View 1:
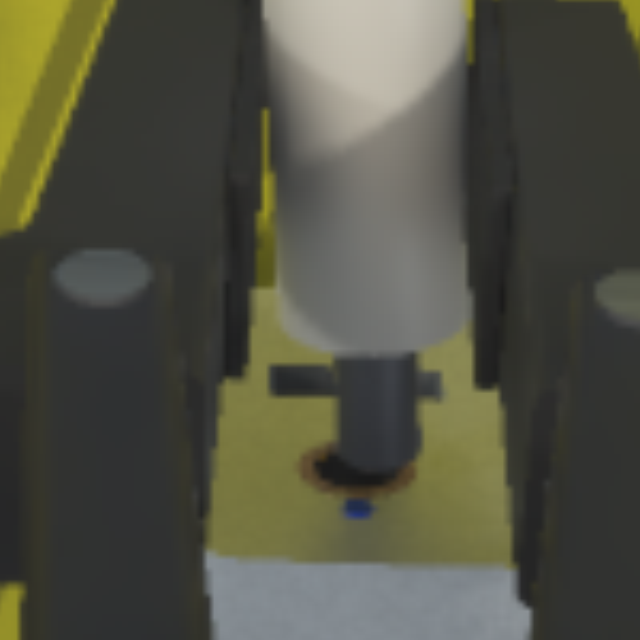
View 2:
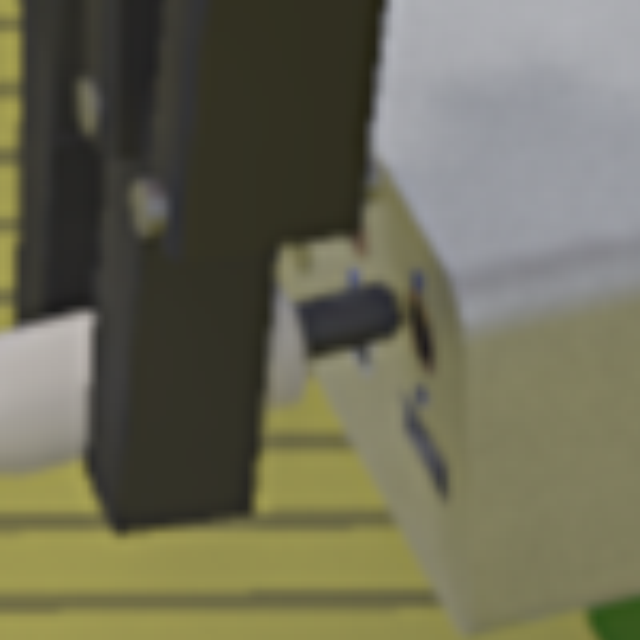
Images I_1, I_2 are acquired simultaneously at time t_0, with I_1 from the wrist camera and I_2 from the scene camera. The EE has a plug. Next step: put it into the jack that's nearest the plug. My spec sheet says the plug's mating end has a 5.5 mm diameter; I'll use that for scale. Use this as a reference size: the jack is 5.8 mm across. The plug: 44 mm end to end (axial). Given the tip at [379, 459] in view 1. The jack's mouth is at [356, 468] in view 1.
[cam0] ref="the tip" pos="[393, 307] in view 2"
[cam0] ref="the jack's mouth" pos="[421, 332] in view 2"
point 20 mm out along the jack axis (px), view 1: [369, 193]
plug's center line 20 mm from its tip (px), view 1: [369, 182]
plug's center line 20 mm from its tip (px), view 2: [183, 361]
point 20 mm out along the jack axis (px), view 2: [205, 382]
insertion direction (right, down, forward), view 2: [0.94, -0.19, 0.28]
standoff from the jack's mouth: 2 mm
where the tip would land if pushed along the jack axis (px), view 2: [415, 302]
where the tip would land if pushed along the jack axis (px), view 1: [378, 485]
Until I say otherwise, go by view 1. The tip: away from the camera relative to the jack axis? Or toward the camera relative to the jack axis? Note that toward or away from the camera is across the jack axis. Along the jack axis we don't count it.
toward
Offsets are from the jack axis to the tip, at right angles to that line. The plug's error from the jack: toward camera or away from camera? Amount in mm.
Toward camera, 2 mm.
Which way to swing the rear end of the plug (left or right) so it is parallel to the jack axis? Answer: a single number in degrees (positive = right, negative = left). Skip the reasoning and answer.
+4
